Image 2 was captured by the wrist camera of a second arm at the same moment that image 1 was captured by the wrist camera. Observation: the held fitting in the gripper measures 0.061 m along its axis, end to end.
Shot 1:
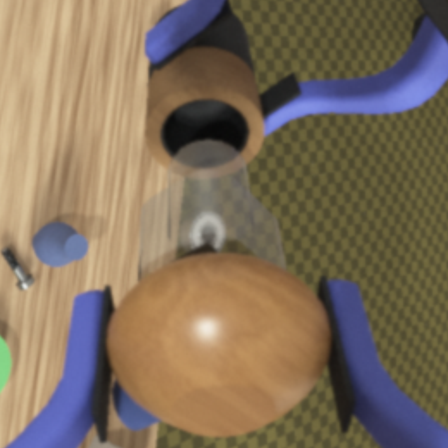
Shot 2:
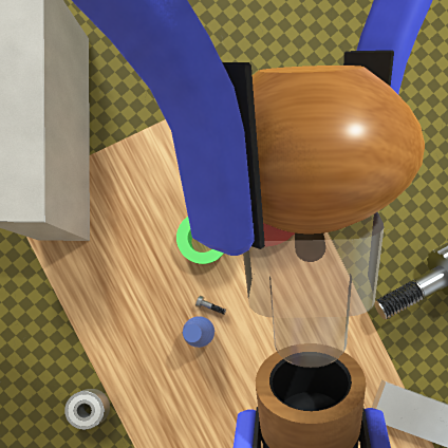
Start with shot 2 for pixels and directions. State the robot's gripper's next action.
It's lined up and straight, so slide it straight in.
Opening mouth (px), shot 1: (204, 135)
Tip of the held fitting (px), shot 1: (207, 169)
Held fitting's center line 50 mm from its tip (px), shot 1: (219, 352)
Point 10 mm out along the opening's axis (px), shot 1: (206, 160)
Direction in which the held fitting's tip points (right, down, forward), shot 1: [-0.02, -0.63, 0.77]
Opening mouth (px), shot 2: (310, 378)
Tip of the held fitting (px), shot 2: (310, 343)
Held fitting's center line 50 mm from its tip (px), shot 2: (310, 139)
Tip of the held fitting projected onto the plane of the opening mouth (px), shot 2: (310, 378)
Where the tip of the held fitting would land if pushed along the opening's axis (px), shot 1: (204, 135)
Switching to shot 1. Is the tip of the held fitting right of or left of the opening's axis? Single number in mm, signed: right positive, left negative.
0.0
